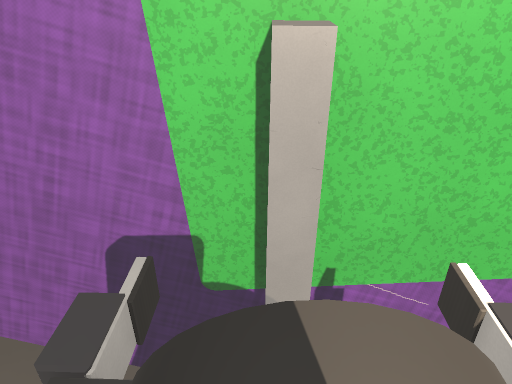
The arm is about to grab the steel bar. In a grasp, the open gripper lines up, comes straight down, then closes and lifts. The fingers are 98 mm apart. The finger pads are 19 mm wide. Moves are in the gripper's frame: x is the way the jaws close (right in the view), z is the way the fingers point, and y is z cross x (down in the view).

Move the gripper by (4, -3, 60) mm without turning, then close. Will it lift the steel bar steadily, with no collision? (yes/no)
no

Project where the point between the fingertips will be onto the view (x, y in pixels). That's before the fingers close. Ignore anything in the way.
(299, 189)

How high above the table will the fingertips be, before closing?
29 mm

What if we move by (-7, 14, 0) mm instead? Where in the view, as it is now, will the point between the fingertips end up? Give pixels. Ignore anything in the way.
(275, 308)

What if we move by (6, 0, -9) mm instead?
(317, 300)

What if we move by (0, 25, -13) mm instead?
(296, 361)

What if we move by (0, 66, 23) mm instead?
(288, 350)

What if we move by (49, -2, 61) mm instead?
(393, 191)

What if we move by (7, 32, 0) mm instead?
(311, 343)

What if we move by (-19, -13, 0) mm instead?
(242, 249)
